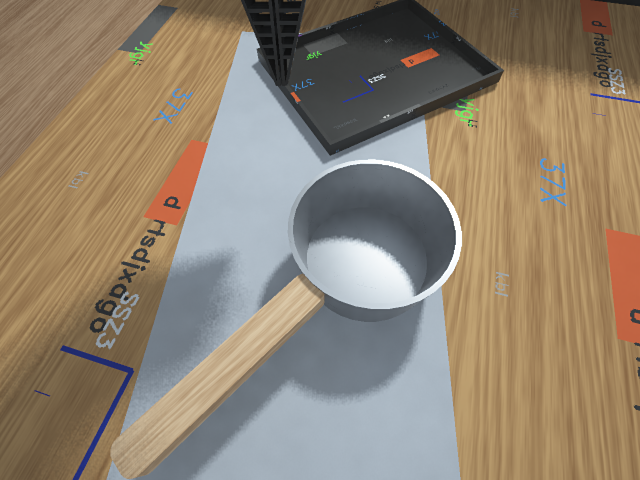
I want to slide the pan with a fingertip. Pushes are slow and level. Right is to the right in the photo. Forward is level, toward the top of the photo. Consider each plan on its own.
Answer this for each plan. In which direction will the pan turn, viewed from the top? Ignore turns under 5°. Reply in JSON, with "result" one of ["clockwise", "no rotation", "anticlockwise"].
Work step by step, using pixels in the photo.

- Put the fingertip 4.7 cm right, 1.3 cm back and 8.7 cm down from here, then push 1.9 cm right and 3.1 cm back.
Center of mass: [358, 257]
Path: [348, 180] to [374, 211]
Looking along the push, its line passes 3.7 cm left of the center of mass.
Pushing on the left turns it clockwise.
Answer: {"result": "clockwise"}

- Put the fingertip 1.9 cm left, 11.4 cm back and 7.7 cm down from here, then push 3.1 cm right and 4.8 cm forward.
Center of mass: [358, 257]
Path: [258, 291] to [305, 230]
Looking along the push, its line passes 4.4 cm left of the center of mass.
Pushing on the left turns it clockwise.
Answer: {"result": "clockwise"}

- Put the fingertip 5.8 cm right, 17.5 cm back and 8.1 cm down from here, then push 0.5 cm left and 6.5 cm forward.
Center of mass: [358, 257]
Path: [378, 388] to [362, 287]
The line of the push goes through the center of mass.
That leaves almost no lever to turn it.
Answer: {"result": "no rotation"}

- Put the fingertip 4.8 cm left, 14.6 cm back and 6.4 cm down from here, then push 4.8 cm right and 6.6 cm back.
Center of mass: [358, 257]
Path: [202, 333] to [274, 461]
Looking along the push, its line passes 11.5 cm right of the center of mass.
Pushing on the right turns it counterclockwise.
Answer: {"result": "anticlockwise"}

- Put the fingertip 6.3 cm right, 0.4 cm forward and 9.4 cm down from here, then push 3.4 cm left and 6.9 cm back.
Center of mass: [358, 257]
Path: [365, 170] to [327, 239]
Looking along the push, its line passes 2.9 cm right of the center of mass.
Pushing on the right turns it counterclockwise.
Answer: {"result": "anticlockwise"}
